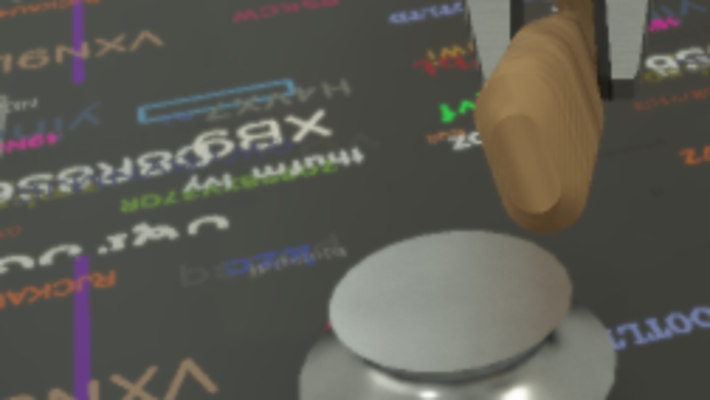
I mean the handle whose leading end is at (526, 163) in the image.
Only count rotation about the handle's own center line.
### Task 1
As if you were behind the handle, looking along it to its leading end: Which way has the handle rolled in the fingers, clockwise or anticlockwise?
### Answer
Clockwise
